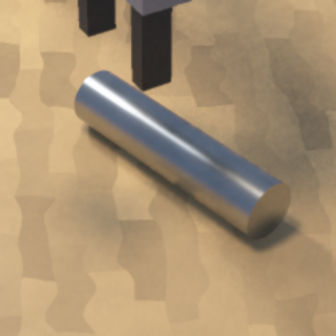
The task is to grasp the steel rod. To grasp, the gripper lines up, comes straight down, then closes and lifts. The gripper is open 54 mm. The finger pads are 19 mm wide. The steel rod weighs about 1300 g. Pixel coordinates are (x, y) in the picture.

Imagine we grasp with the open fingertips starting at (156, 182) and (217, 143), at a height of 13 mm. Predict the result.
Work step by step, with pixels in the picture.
Way in: clear.
The fingers overlap it by 24 mm from their tips.
Width at the pads: 37 mm
Once gripped, the pads press on it head-on.
Weight: about 1300 g
Center of mass: (177, 150), 8 mm horizontally from the middle of where it's gripped
The pads can hold that.
Answer: It's held firmly, and lifts cleanly.
